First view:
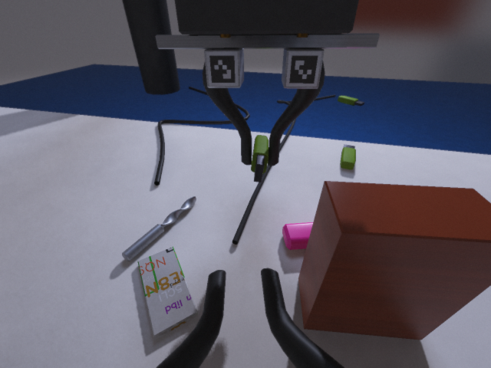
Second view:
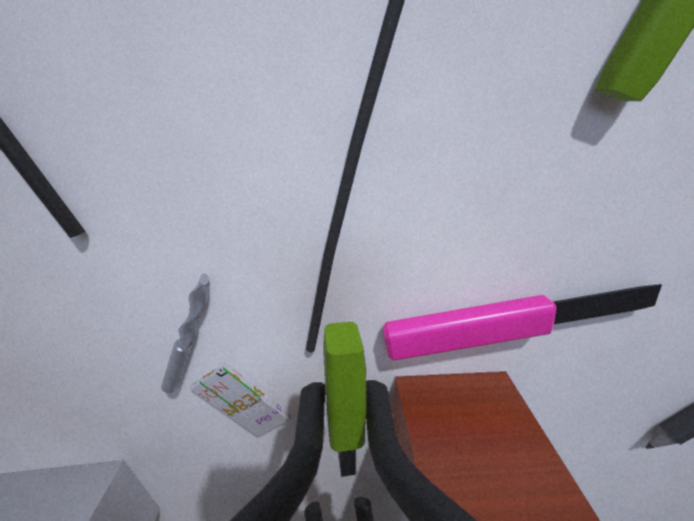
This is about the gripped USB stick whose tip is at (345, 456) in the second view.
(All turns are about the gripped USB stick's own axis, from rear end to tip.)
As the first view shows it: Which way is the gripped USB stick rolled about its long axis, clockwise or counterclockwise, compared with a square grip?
clockwise

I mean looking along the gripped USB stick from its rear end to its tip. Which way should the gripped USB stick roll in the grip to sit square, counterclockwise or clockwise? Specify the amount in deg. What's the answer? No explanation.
clockwise, 7°
